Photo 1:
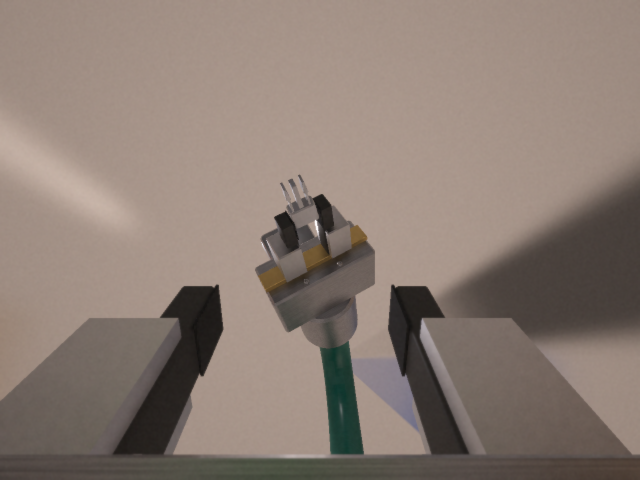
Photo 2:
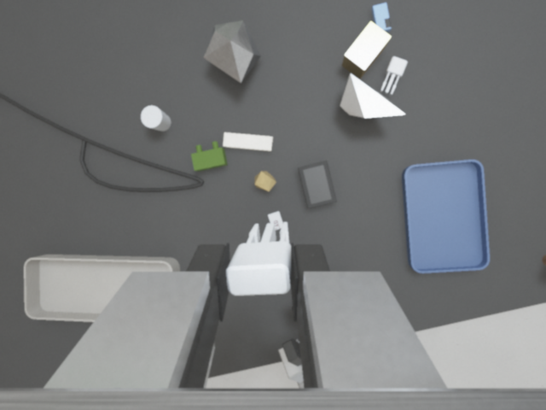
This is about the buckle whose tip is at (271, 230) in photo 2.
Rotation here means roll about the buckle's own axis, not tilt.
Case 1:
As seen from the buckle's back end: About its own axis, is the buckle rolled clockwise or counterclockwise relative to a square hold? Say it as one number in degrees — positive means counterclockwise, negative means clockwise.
6
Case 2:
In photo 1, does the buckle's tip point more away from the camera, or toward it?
Toward
